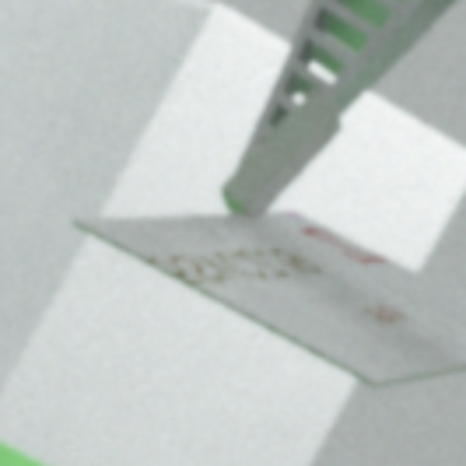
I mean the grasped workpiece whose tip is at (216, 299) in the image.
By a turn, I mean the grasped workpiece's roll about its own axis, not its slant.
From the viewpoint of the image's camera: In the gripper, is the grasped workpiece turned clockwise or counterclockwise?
Counterclockwise
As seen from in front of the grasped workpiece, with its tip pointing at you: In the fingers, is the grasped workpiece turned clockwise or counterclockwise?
Counterclockwise
